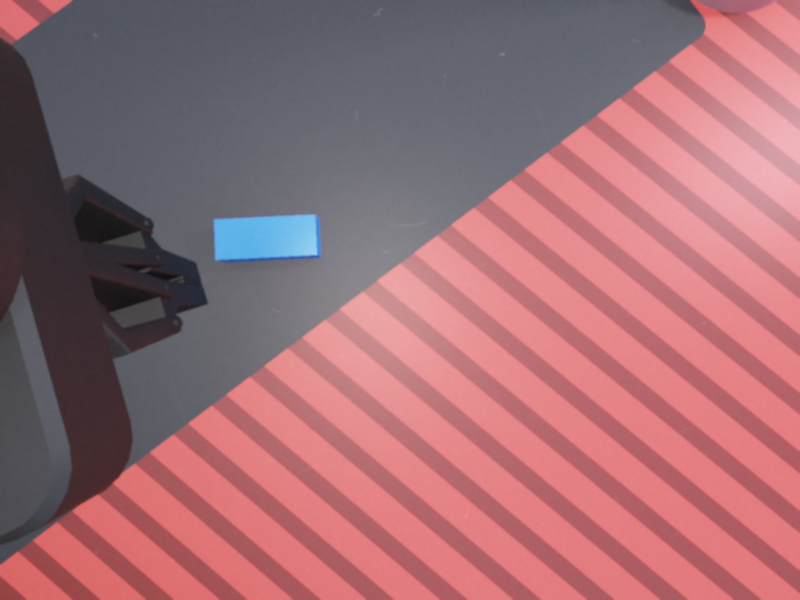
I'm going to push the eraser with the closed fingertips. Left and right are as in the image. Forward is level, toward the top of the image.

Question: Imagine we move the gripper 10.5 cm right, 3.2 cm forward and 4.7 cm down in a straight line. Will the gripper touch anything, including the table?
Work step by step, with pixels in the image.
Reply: Path of the gripper's tip: (180, 289) to (388, 243)
Height above the table: 4.1 cm to -0.6 cm
After 7.3 cm, a finger hits the eraser at (300, 255).
Answer: Yes
